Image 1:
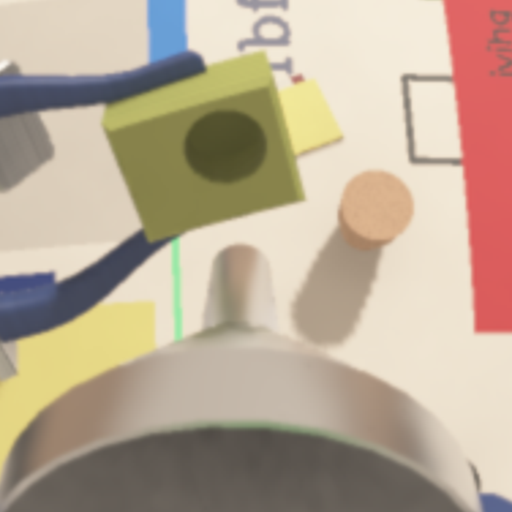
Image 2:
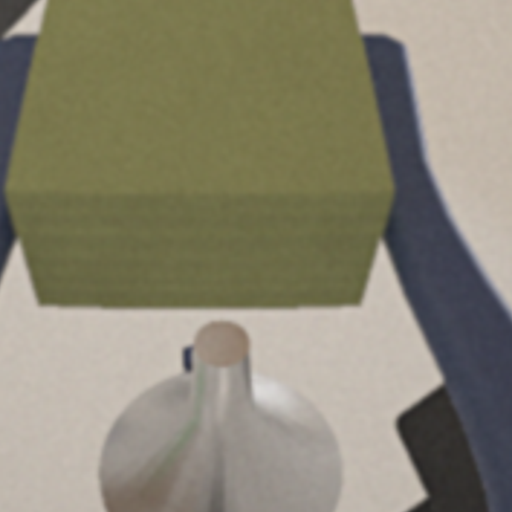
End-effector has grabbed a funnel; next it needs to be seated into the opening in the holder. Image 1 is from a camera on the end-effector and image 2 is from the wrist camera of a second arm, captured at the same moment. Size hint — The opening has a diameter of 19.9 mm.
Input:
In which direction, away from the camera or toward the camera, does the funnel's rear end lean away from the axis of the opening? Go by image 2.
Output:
Toward

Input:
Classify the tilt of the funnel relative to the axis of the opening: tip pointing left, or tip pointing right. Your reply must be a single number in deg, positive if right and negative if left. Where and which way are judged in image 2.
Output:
-1

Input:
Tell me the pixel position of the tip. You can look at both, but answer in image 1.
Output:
(240, 268)

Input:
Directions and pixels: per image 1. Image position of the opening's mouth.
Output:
(225, 147)

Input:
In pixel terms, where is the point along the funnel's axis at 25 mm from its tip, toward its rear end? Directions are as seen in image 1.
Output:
(239, 357)

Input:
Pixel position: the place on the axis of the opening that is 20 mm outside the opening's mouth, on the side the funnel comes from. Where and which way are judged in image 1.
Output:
(229, 184)

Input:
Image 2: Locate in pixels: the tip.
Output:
(221, 343)

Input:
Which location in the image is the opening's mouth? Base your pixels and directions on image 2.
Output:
(223, 143)

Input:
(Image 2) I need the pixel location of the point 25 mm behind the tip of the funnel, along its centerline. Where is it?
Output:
(221, 405)

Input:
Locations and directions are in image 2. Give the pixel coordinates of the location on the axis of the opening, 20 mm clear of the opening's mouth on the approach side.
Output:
(220, 232)

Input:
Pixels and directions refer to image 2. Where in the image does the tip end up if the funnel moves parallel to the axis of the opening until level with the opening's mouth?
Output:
(230, 141)

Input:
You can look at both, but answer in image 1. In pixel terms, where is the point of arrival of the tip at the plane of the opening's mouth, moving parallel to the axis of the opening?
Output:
(225, 144)

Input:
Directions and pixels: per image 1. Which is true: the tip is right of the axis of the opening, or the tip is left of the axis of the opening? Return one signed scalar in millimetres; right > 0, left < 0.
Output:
0.1
